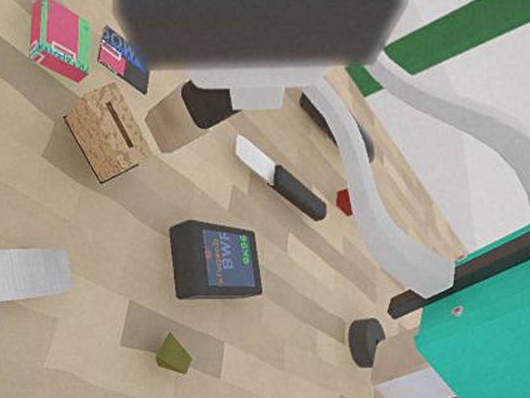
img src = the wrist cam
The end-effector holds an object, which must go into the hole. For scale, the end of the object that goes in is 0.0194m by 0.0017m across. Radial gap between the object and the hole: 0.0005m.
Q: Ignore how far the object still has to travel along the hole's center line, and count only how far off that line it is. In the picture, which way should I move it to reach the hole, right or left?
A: left
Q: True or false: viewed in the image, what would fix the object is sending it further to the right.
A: False
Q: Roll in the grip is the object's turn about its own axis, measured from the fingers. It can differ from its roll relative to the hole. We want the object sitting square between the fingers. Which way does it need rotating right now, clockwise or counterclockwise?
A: It needs rotating clockwise, by 31°.
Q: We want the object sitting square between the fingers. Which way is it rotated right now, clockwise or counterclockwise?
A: Right now it's rotated counterclockwise, by 31°.
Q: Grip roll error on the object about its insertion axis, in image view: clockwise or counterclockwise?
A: counterclockwise
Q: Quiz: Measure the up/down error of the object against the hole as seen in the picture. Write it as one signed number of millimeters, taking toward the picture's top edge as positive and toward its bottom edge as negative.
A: -2.5 mm
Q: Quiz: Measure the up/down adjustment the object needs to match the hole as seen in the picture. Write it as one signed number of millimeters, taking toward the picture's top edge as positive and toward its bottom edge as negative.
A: +2.5 mm
